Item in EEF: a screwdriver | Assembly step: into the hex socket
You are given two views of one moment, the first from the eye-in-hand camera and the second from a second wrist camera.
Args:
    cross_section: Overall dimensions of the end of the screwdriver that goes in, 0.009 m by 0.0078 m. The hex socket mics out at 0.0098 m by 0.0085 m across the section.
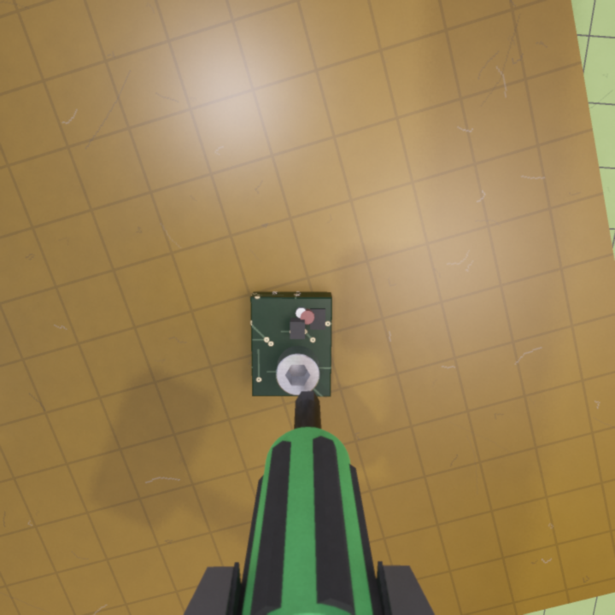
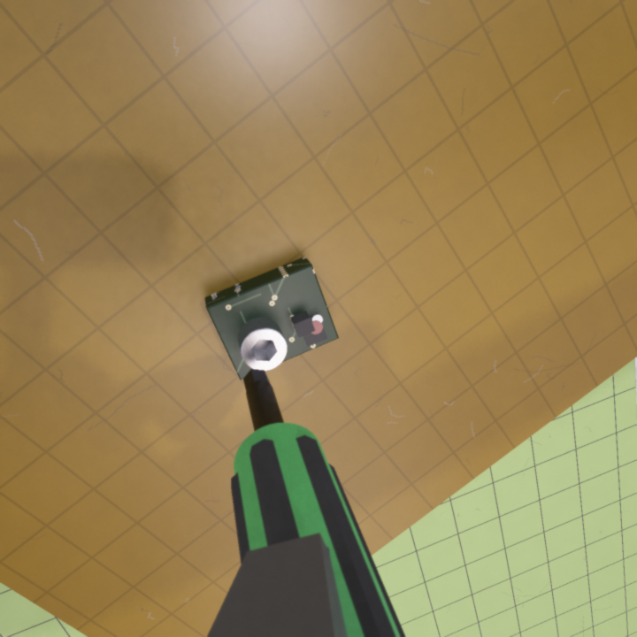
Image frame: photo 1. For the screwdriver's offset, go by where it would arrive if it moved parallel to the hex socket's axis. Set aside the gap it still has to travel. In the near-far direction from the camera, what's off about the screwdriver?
It's too far from the camera.

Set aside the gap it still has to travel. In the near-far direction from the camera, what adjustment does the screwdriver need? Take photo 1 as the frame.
Move it nearer the camera.

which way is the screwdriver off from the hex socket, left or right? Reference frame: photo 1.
right
